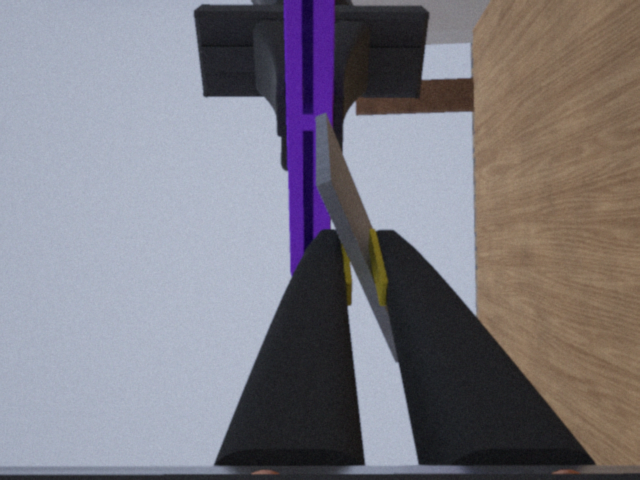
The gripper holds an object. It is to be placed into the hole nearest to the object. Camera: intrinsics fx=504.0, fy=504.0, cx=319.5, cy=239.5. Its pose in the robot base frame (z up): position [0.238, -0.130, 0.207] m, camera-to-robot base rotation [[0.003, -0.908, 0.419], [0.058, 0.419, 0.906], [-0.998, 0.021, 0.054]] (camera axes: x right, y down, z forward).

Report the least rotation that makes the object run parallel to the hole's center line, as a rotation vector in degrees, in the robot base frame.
[0, 0, 2]

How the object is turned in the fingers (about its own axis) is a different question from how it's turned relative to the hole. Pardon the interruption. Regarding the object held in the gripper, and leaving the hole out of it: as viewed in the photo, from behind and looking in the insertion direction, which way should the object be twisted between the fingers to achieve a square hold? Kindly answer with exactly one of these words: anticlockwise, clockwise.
clockwise

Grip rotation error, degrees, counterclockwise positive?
+23°

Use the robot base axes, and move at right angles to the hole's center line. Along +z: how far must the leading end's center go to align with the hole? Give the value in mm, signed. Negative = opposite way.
+16

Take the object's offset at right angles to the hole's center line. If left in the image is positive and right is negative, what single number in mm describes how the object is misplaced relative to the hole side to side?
-16 mm

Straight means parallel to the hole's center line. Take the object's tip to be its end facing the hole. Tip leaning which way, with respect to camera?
Toward the camera.

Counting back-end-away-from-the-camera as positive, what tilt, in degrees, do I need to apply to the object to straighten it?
-2 degrees

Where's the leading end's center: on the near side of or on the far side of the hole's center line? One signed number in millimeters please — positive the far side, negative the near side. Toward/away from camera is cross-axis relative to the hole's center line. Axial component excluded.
-14

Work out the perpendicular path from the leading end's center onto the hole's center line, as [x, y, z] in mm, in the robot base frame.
[-9.5, 10.8, 16.1]

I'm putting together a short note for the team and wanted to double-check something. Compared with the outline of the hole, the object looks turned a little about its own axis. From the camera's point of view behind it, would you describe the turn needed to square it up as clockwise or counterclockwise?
Clockwise

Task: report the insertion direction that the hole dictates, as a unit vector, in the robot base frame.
[0.78, 0.62, 0.05]
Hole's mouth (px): (308, 199)
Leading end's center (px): (351, 189)
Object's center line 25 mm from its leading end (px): (356, 221)
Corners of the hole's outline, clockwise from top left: (302, 130), (313, 130), (313, 260), (303, 260)
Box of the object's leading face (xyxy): [315, 112, 382, 255]
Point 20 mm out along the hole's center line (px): (307, 219)
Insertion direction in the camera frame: [-0.01, -0.45, 0.89]
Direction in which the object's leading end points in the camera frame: [-0.01, -0.48, 0.88]
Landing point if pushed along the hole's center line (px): (347, 163)
